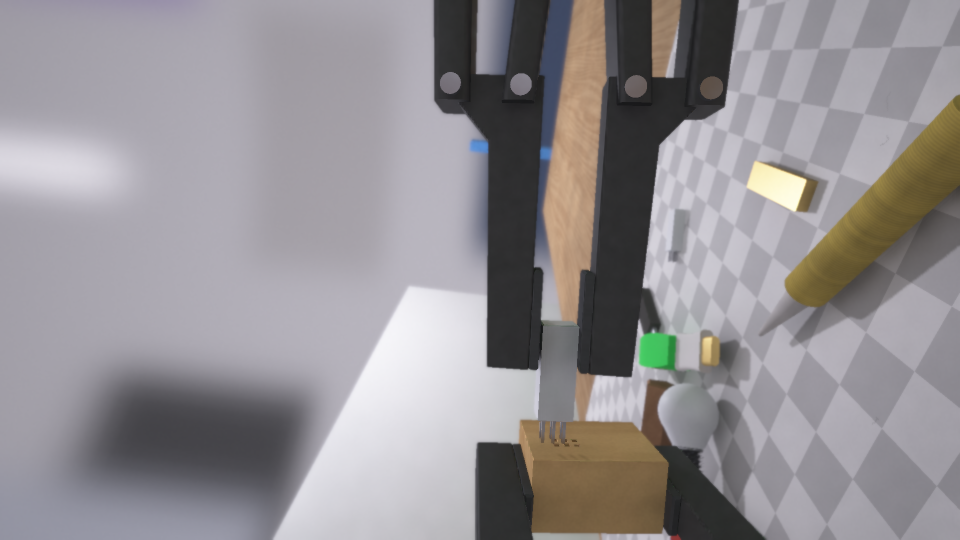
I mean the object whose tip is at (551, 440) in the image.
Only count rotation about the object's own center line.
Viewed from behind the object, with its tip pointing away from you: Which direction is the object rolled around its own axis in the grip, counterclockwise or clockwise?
counterclockwise
